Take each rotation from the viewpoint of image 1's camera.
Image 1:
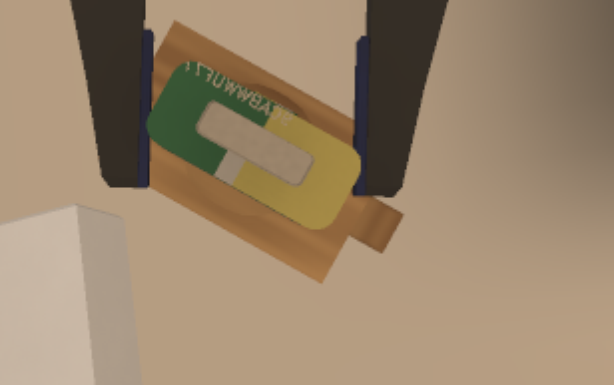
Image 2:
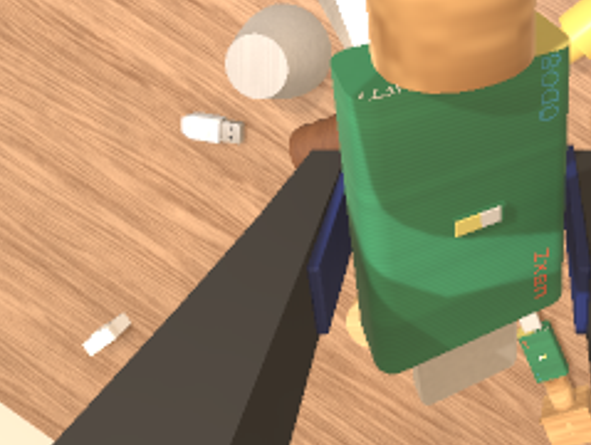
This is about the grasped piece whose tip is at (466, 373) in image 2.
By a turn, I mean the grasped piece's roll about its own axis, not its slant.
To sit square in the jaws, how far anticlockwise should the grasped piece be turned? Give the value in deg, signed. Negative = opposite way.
27
